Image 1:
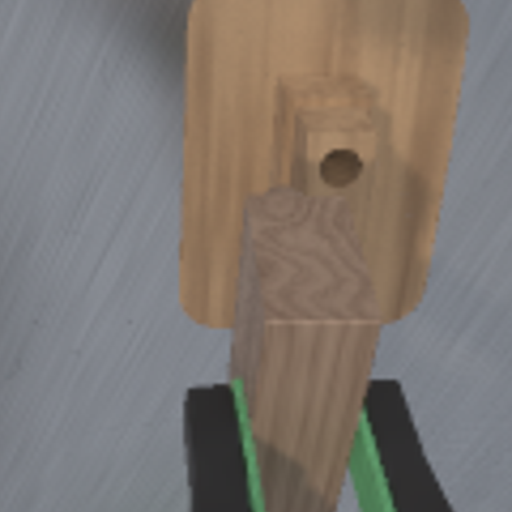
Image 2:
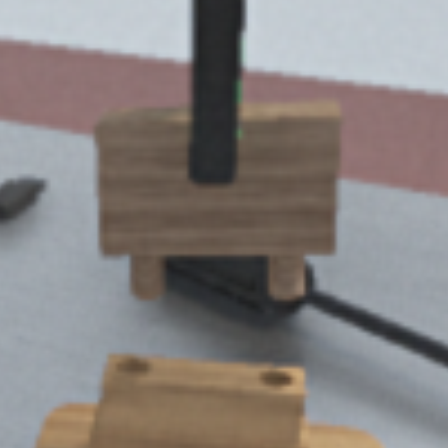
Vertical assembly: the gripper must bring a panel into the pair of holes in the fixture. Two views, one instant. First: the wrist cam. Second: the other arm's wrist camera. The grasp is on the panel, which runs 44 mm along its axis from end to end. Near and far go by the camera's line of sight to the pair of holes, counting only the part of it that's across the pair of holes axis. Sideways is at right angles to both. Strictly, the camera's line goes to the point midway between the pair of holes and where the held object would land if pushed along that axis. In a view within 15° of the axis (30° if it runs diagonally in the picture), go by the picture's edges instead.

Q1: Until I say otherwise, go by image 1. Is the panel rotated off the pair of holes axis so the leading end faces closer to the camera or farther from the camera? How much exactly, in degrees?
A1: Closer, 4 degrees
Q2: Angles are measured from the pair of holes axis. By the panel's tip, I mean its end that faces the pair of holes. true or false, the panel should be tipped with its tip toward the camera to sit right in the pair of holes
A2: false
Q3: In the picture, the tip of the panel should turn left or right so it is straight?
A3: left
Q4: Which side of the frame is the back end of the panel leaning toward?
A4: Left
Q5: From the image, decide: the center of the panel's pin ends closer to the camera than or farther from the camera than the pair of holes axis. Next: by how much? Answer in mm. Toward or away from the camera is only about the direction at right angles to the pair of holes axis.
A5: Closer, 6 mm
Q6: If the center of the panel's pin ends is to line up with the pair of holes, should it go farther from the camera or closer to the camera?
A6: Farther
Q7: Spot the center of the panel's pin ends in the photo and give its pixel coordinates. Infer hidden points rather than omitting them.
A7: (271, 276)
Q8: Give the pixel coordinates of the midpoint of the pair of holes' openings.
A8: (331, 241)
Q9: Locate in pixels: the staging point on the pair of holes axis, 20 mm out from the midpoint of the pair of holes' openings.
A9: (352, 298)
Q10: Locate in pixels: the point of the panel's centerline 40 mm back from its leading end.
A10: (297, 436)
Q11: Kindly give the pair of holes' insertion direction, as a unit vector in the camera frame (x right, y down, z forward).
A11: [0.02, -0.50, 0.87]
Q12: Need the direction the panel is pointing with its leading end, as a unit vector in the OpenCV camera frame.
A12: [0.05, -0.57, 0.82]
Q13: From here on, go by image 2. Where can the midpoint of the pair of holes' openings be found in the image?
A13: (203, 372)
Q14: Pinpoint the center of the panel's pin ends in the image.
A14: (216, 294)
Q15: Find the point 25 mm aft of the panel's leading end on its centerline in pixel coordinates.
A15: (216, 193)
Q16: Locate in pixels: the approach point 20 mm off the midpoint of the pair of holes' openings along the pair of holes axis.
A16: (210, 294)
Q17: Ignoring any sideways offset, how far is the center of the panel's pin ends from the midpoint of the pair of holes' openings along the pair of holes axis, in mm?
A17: 14 mm
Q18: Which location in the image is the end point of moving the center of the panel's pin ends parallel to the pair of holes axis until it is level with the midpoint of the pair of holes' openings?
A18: (211, 347)
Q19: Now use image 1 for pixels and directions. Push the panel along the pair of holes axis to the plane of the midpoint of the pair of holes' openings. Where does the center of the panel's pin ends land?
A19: (261, 237)
